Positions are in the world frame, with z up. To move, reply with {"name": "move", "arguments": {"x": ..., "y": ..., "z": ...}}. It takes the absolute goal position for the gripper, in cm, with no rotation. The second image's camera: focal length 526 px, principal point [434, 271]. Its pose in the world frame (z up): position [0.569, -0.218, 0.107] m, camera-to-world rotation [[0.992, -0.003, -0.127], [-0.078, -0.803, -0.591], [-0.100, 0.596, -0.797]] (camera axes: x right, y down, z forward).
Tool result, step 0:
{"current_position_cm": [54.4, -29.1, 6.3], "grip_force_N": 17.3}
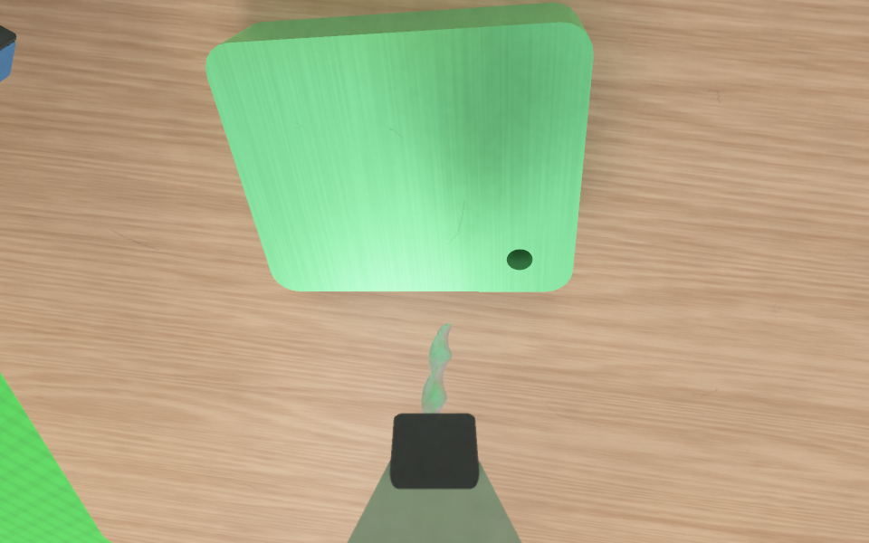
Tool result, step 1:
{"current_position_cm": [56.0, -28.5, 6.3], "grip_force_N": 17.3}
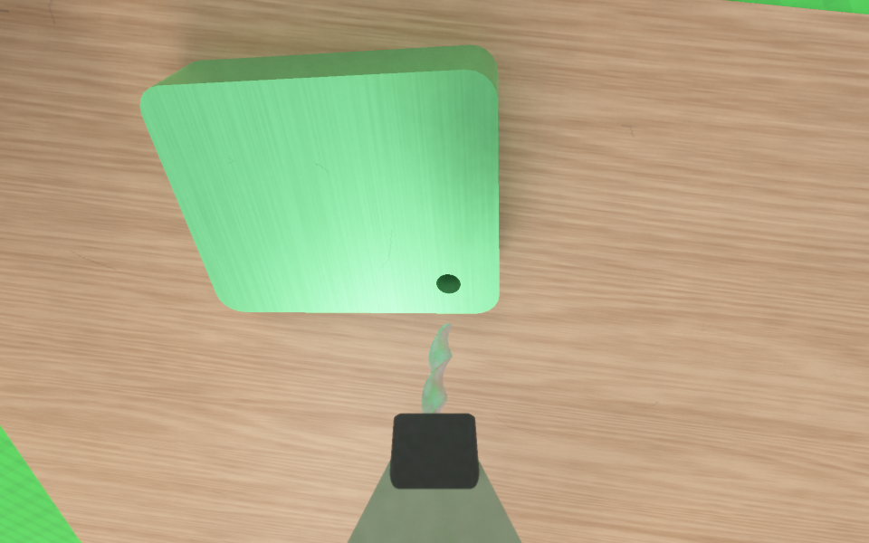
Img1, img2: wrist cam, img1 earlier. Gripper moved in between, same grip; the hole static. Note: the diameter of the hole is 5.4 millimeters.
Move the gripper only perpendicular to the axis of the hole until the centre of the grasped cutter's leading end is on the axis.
{"name": "move", "arguments": {"x": 56.0, "y": -28.5, "z": 6.3}}
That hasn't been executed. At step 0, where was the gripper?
[54.4, -29.1, 6.3]
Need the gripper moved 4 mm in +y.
{"name": "move", "arguments": {"x": 56.0, "y": -28.1, "z": 6.3}}
